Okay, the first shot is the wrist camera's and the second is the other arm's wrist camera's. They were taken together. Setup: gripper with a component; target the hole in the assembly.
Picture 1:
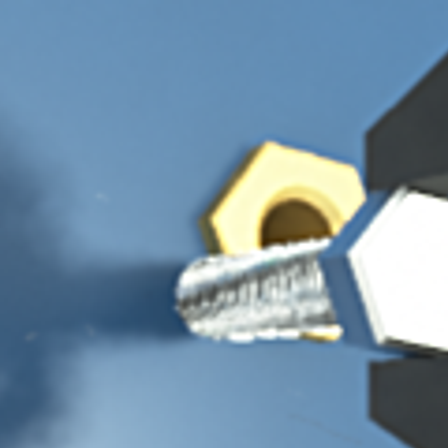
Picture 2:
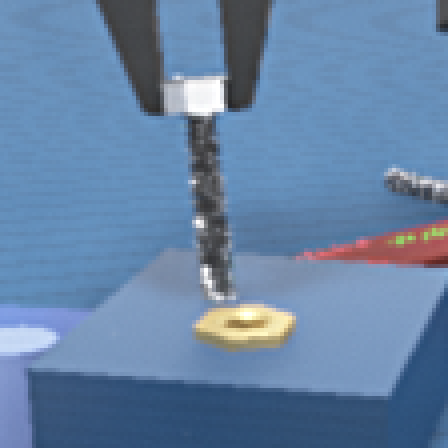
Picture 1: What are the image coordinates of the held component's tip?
(212, 298)
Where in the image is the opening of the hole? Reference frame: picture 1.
(304, 240)
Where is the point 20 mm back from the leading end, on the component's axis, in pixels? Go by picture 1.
(296, 289)
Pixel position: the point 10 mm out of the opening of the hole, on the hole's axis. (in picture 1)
(359, 225)
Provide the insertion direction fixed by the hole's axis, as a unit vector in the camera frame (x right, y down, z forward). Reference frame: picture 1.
[-0.61, 0.10, 0.78]
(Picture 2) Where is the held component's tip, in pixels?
(219, 299)
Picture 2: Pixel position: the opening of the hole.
(245, 320)
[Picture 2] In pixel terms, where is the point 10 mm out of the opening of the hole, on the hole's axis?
(243, 273)
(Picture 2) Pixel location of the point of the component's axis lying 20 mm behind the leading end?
(209, 205)
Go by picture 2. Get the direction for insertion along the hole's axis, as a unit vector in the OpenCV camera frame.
[-0.04, 0.92, 0.38]
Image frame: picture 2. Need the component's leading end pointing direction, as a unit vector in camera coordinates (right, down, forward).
[0.06, 0.97, 0.25]
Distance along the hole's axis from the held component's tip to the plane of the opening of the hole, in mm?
0.8 mm
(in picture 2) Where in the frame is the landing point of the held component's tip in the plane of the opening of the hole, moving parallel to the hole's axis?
(219, 302)
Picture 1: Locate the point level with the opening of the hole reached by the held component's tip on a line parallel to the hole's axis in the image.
(208, 299)
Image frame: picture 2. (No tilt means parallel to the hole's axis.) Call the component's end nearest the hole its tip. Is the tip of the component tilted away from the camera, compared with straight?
No
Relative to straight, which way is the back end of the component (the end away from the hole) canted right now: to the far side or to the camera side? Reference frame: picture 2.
Far side
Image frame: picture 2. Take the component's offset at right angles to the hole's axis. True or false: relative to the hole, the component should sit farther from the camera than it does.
False
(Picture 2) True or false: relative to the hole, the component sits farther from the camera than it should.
True
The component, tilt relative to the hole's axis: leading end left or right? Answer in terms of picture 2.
Right
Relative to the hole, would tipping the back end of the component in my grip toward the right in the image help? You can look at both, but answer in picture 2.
Yes
